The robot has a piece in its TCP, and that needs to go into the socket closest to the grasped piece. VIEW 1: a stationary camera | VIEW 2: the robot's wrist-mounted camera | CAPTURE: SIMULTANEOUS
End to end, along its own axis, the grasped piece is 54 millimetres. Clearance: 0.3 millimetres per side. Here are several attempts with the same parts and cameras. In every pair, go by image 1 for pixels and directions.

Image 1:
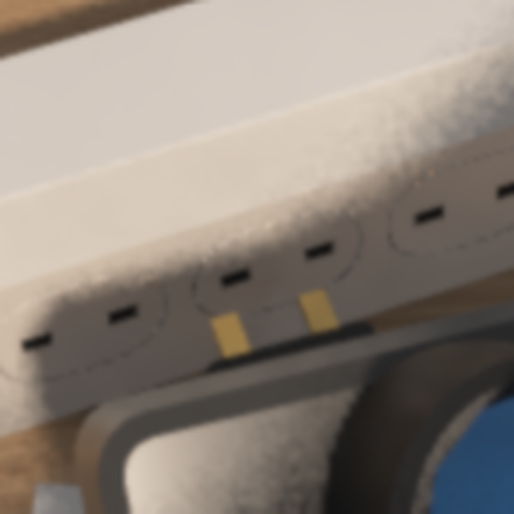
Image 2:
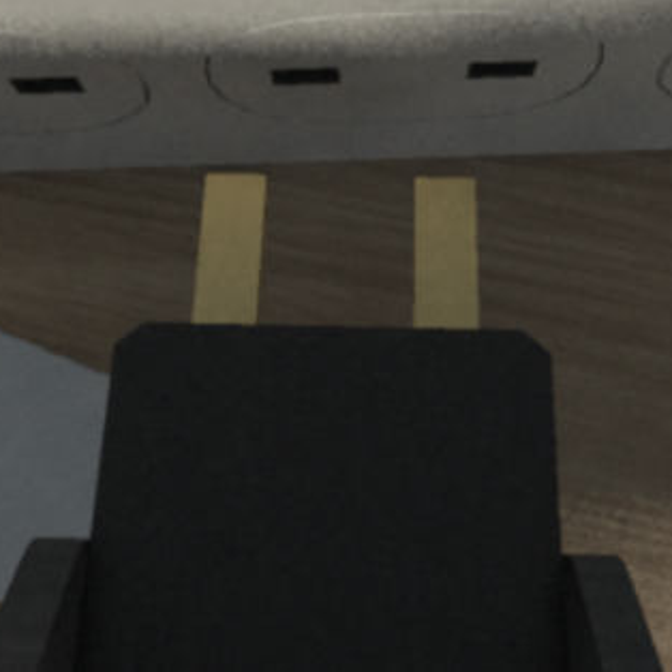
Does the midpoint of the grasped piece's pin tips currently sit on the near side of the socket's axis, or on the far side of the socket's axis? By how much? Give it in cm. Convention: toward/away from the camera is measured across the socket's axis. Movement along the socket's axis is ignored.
0.45 cm to the near side

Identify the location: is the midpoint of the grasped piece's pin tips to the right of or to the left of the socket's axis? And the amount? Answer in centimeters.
0.65 cm left

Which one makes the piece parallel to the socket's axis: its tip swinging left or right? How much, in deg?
0.8 degrees left

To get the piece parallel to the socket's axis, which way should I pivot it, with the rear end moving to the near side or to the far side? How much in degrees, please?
11.5 degrees to the far side

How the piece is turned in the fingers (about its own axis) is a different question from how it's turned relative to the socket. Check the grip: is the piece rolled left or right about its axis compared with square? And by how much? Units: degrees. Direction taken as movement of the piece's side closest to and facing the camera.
2.1 degrees left
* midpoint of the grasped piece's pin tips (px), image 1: (267, 308)
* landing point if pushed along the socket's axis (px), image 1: (249, 265)
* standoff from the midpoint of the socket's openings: 1.31 cm

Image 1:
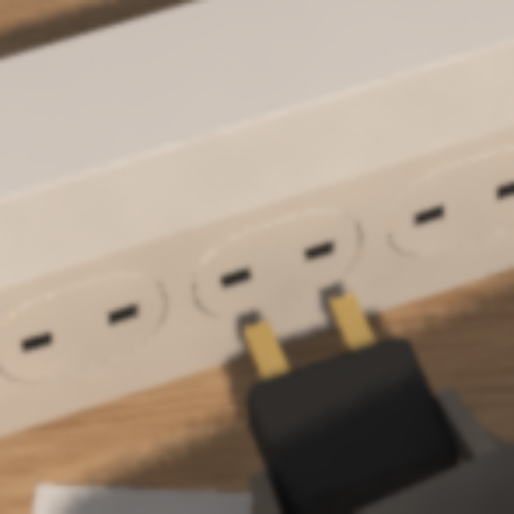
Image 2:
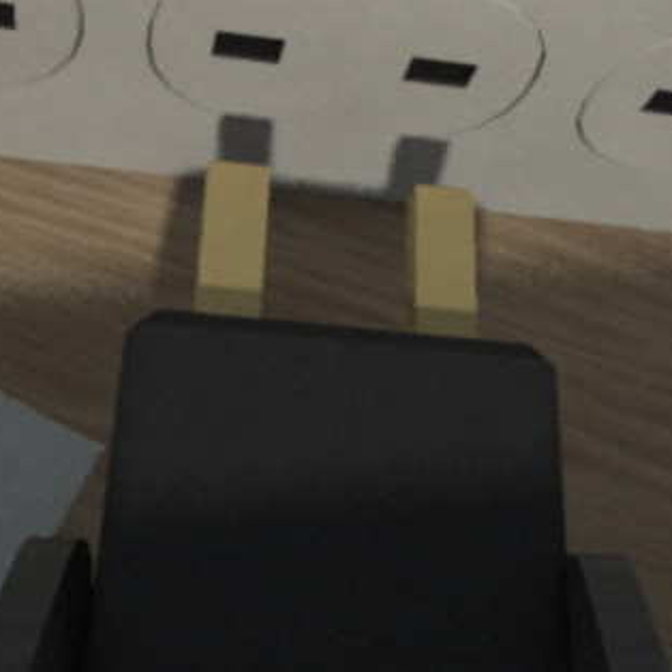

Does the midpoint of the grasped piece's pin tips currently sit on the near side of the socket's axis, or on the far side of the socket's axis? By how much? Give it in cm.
0.02 cm to the far side

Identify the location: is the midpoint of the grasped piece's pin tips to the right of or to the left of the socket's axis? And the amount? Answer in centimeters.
0.01 cm left

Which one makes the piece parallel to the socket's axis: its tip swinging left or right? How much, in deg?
0.0 degrees

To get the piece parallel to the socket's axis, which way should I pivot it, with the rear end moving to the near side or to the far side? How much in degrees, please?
0.0 degrees

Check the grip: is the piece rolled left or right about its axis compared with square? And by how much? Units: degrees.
10.2 degrees right
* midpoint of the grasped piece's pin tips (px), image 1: (298, 313)
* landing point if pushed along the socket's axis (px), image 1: (277, 264)
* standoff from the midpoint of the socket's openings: 1.49 cm

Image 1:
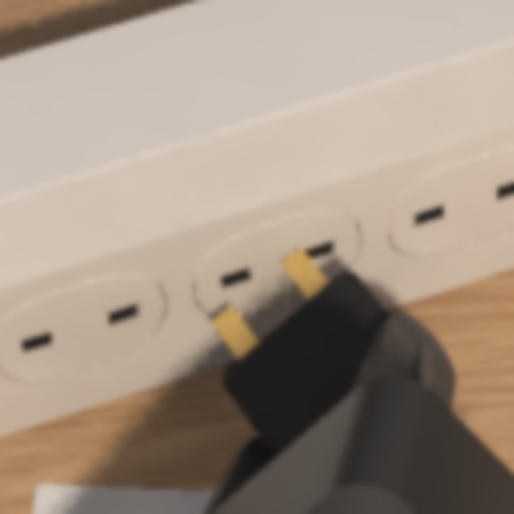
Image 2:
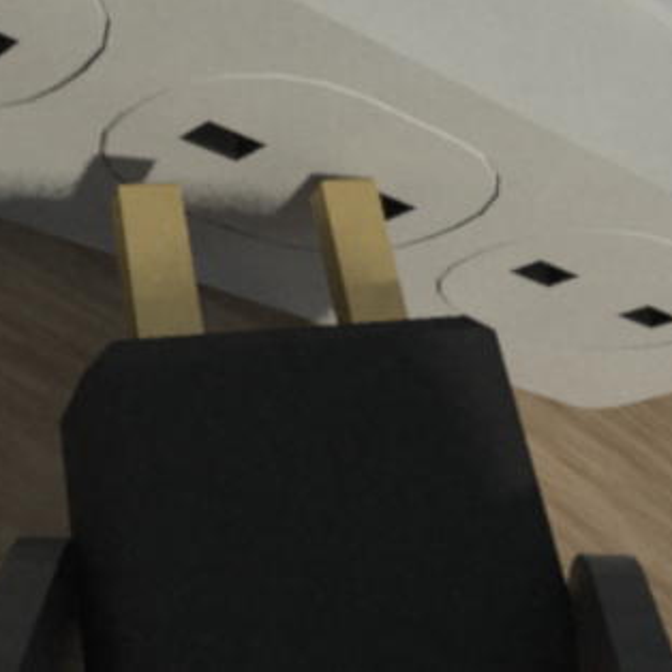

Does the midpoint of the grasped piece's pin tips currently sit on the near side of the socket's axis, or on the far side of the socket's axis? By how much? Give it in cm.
0.03 cm to the far side

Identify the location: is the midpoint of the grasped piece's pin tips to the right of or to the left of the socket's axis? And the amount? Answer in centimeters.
0.66 cm left

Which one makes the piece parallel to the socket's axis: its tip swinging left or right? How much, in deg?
11.6 degrees right

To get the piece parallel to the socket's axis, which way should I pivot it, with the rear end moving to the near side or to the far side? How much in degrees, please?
7.0 degrees to the far side

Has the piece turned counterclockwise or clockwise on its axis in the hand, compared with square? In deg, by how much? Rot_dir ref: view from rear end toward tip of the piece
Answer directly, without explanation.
19.2 degrees clockwise
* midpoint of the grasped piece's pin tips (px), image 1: (258, 286)
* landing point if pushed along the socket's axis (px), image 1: (253, 276)
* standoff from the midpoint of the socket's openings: 0.33 cm

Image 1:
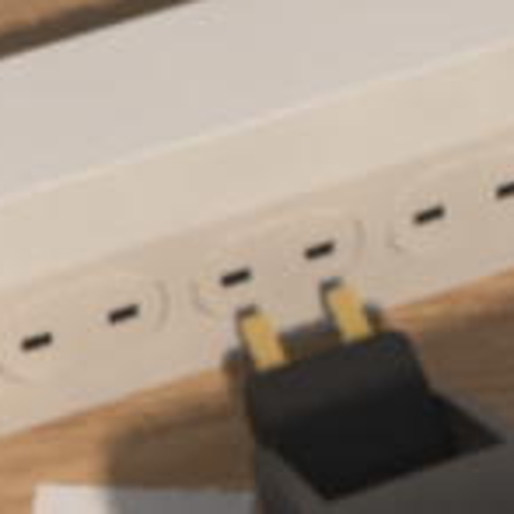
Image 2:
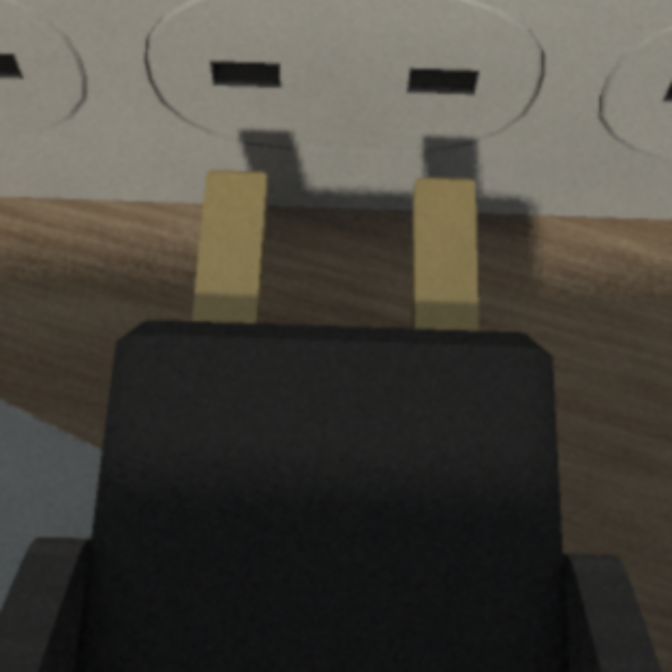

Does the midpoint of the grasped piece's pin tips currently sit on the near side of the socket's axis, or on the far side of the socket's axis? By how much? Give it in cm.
0.00 cm

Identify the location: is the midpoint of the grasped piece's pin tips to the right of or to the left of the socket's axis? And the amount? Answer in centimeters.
0.00 cm

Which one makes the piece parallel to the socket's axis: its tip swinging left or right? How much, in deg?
0.0 degrees

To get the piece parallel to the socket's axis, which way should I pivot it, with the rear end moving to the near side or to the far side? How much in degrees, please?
0.0 degrees

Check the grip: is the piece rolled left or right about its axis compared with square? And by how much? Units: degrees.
0.0 degrees
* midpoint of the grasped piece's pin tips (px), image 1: (295, 305)
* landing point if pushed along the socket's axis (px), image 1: (277, 264)
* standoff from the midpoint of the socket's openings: 1.28 cm
